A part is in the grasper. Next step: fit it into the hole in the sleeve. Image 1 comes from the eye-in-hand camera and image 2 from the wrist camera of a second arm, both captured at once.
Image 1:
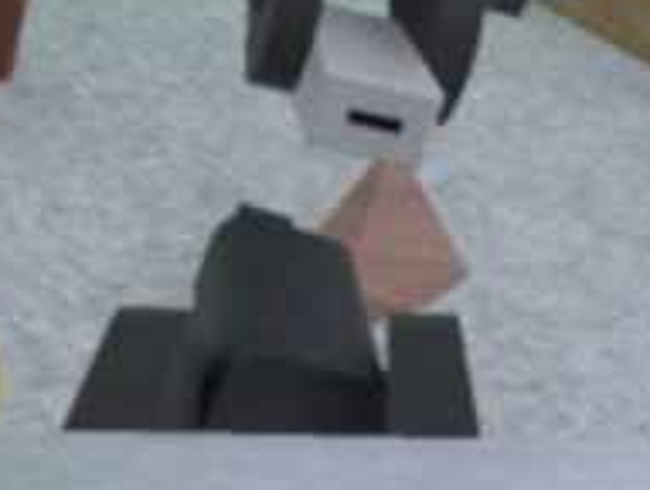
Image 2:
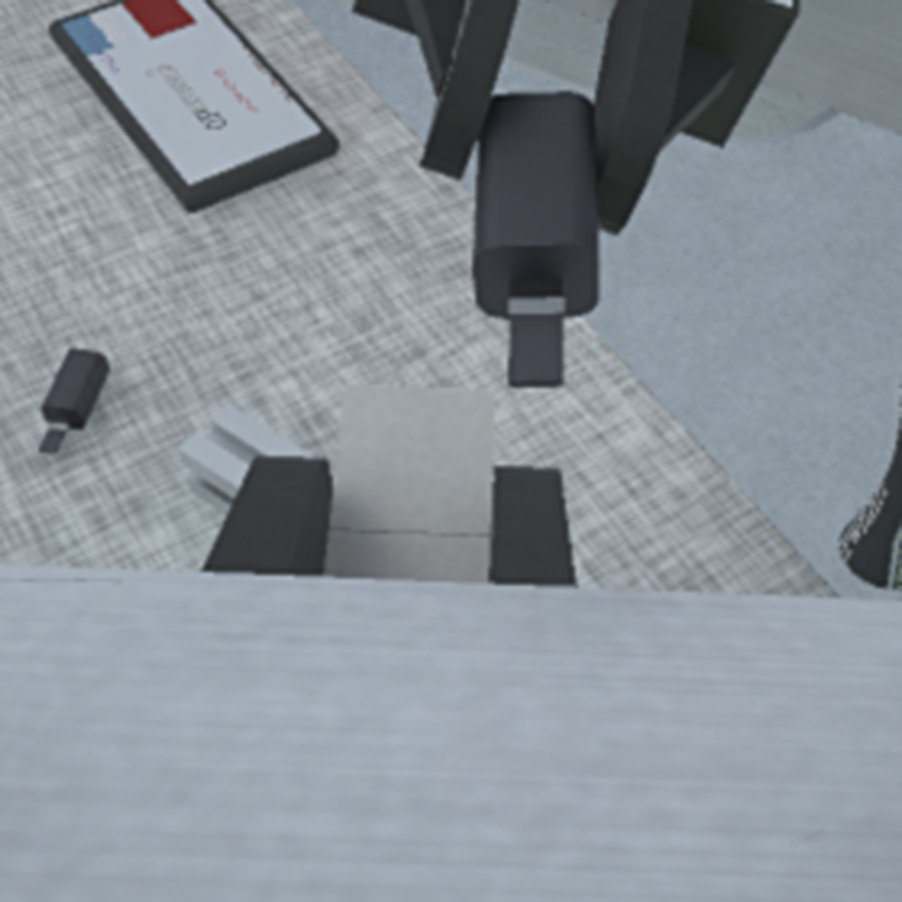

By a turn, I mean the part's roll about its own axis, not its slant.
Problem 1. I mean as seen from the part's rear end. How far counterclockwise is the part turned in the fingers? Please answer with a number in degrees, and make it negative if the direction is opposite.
-20
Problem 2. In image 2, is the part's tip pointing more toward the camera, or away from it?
Toward
